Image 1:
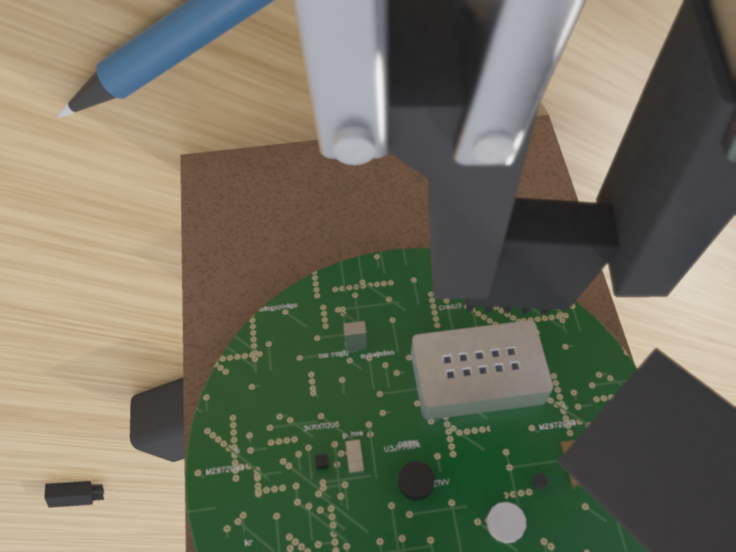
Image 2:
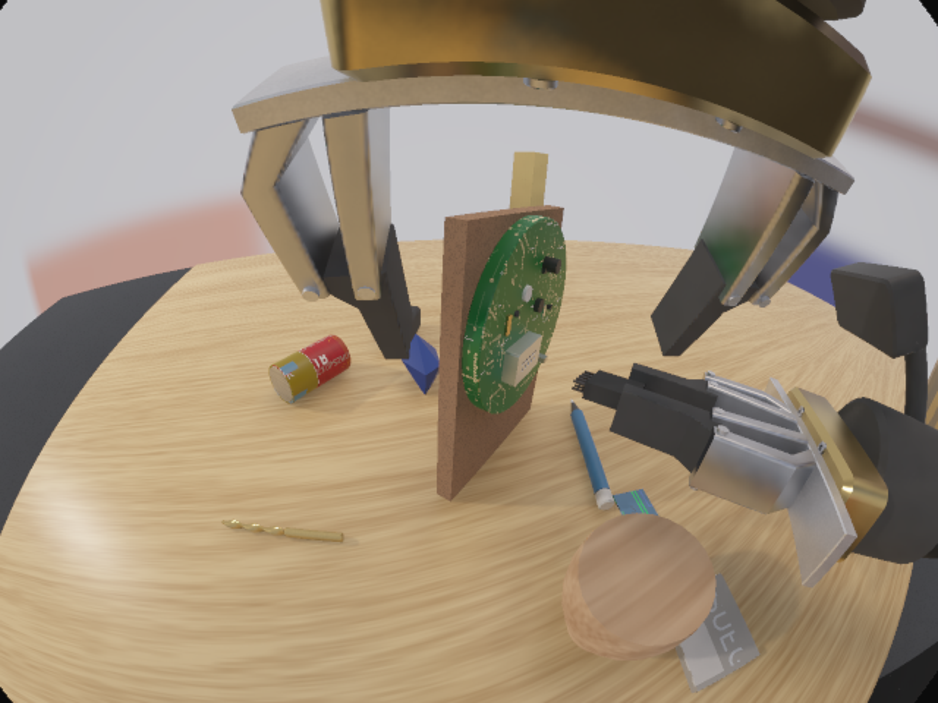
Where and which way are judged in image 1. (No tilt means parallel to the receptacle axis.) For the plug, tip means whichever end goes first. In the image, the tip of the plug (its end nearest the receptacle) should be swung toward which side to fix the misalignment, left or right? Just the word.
right
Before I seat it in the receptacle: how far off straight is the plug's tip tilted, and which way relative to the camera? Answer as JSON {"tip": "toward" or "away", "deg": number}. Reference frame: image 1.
{"tip": "away", "deg": 2.7}
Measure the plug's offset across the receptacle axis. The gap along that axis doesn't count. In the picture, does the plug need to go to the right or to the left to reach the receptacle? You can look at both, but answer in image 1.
It needs to go to the left.
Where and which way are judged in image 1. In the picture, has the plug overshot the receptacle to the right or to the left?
It has overshot to the right.
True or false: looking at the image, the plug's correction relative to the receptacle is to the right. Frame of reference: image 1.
False
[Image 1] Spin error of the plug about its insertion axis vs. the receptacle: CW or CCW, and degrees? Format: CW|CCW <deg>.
CW 7.4
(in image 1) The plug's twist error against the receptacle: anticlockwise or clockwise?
The twist error is clockwise.
